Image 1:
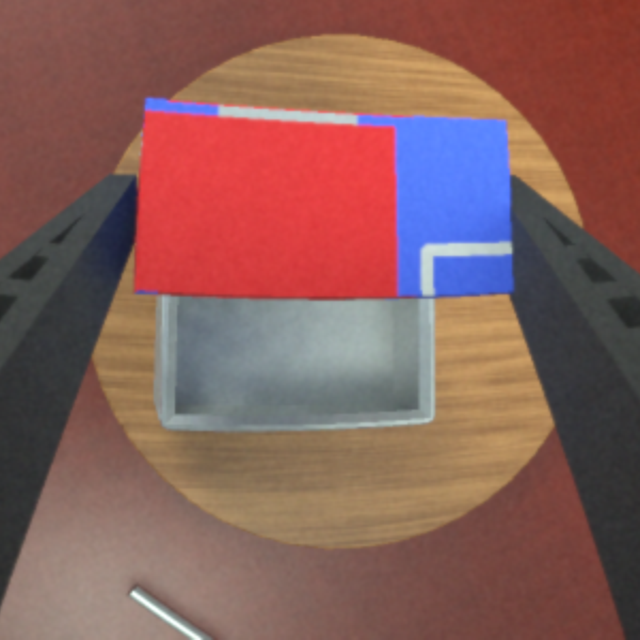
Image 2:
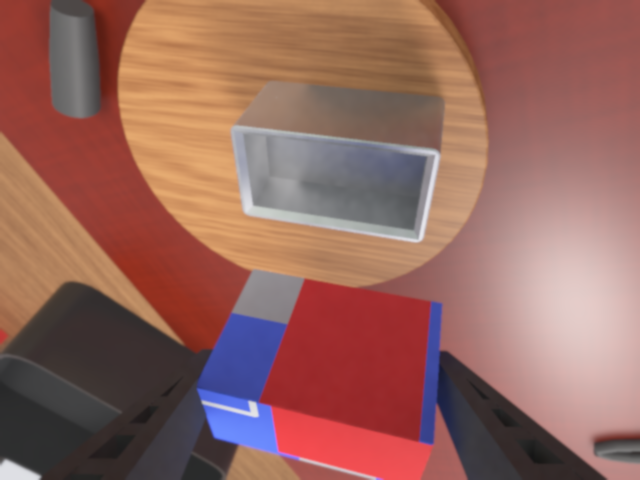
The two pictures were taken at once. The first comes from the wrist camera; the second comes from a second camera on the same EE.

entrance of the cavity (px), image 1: (304, 355)
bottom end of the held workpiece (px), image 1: (282, 229)
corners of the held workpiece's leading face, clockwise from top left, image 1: (140, 150), (416, 166), (419, 299), (132, 293)
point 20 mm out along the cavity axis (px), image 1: (330, 362)
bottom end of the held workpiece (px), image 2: (342, 313)
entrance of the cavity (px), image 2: (329, 187)
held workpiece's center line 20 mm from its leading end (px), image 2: (325, 379)
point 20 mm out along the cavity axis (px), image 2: (311, 234)
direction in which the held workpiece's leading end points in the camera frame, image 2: [0.25, -0.66, 0.71]
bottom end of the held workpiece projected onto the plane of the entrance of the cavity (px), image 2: (359, 252)
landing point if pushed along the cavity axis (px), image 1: (257, 240)

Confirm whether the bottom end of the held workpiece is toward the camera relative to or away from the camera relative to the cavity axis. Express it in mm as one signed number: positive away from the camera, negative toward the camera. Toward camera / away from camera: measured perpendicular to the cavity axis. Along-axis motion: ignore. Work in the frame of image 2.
20.3

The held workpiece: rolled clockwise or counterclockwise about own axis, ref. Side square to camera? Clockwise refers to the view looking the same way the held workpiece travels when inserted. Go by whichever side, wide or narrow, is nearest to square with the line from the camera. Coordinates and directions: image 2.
counterclockwise
